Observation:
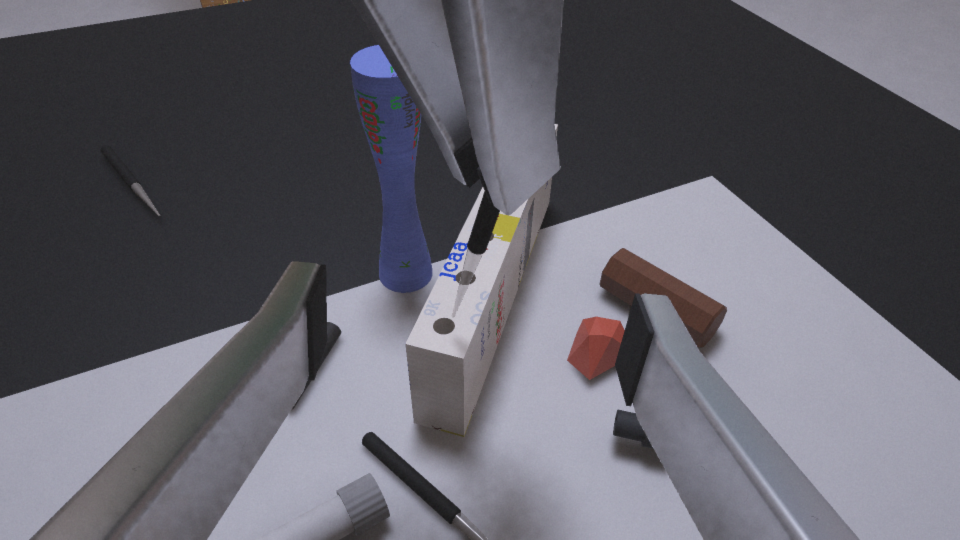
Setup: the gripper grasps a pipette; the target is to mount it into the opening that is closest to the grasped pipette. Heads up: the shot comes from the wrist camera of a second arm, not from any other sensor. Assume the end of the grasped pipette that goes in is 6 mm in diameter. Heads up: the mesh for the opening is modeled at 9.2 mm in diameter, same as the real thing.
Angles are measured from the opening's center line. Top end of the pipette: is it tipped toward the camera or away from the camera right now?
toward
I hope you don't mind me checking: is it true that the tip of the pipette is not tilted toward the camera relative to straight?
Yes
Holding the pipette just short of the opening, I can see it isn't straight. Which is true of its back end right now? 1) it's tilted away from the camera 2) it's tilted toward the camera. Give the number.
2
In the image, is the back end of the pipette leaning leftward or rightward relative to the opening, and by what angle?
Rightward, 13°
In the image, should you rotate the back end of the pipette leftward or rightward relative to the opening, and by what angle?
Leftward, 13°
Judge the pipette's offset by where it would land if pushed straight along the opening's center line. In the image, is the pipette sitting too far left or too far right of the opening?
Right
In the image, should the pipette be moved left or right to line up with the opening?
Left
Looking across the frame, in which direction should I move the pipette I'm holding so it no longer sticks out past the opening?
To the left.
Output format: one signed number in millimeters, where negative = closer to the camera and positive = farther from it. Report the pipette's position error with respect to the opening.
-4.1
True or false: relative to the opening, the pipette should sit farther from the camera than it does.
True
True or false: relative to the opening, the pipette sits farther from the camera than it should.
False
